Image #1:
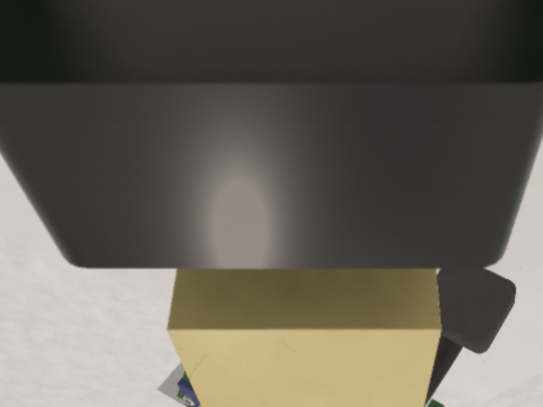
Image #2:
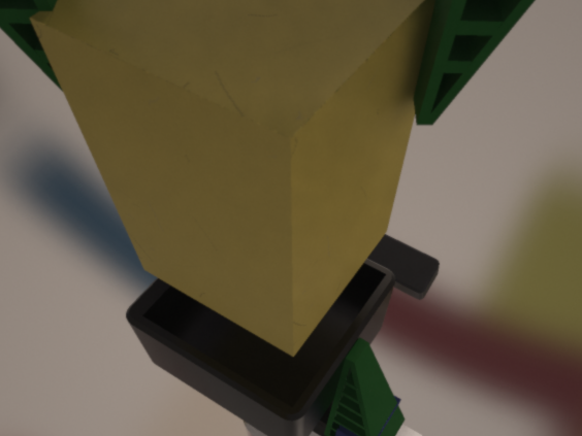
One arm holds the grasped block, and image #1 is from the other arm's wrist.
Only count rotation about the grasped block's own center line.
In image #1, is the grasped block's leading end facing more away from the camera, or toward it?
toward
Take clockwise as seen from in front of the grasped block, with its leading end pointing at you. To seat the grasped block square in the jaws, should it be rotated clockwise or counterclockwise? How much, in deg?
clockwise, 31.8°
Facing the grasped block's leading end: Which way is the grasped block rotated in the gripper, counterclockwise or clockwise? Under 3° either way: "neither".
counterclockwise
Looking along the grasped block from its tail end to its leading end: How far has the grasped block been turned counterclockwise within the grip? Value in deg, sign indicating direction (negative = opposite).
-31.8
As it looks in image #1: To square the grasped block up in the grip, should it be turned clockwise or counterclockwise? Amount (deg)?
clockwise, 31.8°
